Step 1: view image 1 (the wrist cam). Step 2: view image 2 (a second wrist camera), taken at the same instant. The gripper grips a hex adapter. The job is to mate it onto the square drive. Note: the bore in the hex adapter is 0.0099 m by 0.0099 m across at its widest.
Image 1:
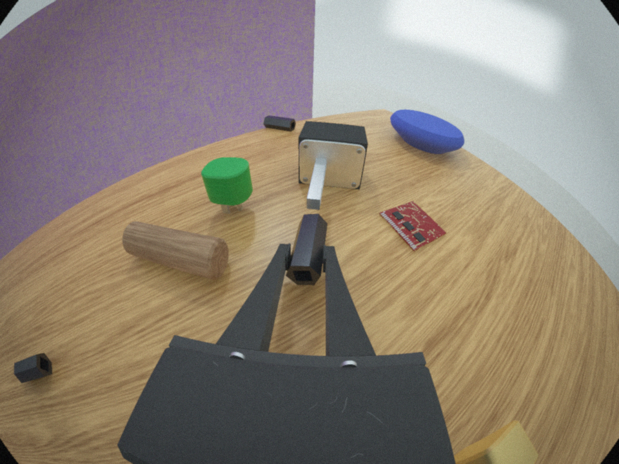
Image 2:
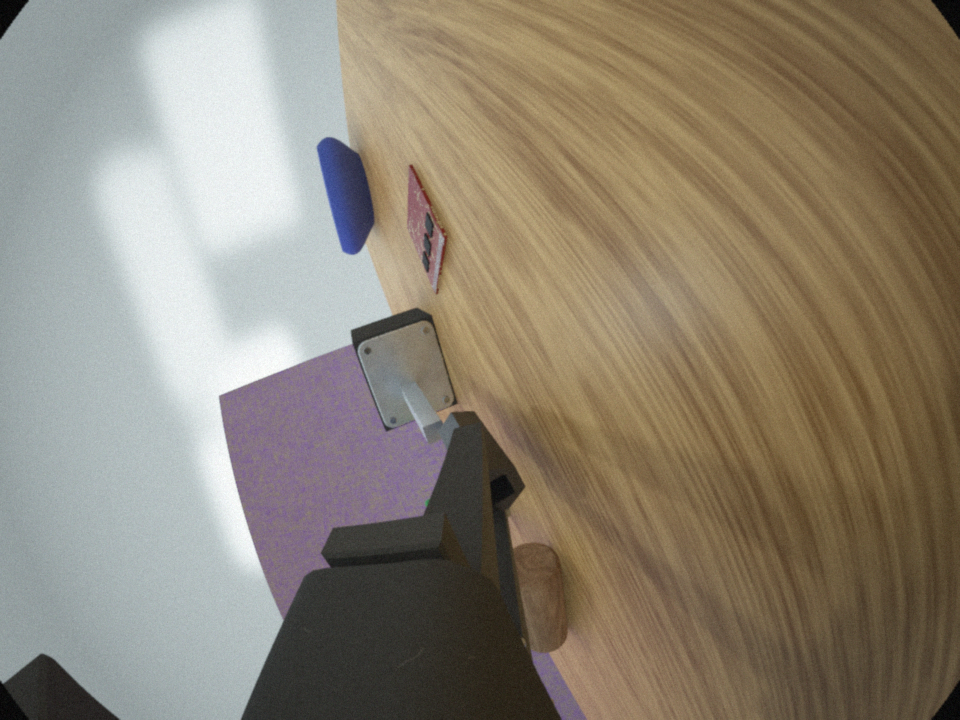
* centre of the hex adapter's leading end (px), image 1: [313, 223]
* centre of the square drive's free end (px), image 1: [313, 204]
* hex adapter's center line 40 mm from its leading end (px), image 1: [304, 268]
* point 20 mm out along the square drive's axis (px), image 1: [309, 224]
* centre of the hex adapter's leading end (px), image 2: [461, 429]
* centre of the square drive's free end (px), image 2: [435, 432]
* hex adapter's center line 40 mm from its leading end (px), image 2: [491, 481]
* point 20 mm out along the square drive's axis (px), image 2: [448, 453]
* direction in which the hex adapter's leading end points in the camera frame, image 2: [-0.30, -0.27, 0.91]
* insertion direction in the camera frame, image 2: [-0.37, -0.24, 0.90]
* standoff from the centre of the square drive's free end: 8.9 mm
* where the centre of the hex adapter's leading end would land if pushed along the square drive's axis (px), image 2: [454, 421]
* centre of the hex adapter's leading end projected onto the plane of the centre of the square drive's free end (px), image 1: [314, 215]

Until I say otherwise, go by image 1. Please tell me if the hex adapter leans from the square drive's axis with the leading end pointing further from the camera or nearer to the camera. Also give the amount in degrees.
further, 4°

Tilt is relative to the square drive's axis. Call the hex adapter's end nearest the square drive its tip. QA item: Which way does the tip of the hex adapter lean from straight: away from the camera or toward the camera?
The tip leans 4° away from the camera.

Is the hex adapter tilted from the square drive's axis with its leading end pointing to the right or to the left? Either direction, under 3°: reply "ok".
ok

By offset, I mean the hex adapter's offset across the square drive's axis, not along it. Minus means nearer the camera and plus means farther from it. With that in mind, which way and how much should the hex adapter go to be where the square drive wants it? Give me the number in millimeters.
-10.0 mm

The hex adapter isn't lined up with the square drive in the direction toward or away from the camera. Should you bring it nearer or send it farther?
Nearer

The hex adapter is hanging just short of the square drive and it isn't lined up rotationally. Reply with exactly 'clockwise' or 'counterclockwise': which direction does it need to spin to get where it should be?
clockwise

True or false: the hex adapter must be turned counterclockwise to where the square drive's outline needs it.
False
